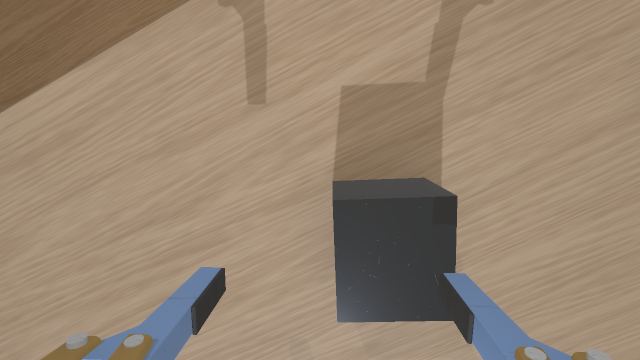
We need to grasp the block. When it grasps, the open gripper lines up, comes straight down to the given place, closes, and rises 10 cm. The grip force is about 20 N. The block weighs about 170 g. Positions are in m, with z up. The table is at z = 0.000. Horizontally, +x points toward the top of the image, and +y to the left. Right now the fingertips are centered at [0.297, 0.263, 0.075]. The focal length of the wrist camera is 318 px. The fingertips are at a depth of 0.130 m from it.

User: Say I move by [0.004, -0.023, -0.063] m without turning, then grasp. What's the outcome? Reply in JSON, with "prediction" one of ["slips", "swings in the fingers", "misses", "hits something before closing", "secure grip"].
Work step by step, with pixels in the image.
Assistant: Open fingertips: [296, 223] and [442, 226]
Their height above the table: 0.012 m
Way in: clear.
The fingers overlap it by 0.041 m from their tips.
Width at the pads: 0.056 m
Once gripped, the pads press on it head-on.
Weight: about 170 g
Center of mass: [385, 242], 0.005 m horizontally from the middle of where it's gripped
The pads can hold that.
Answer: {"prediction": "secure grip"}
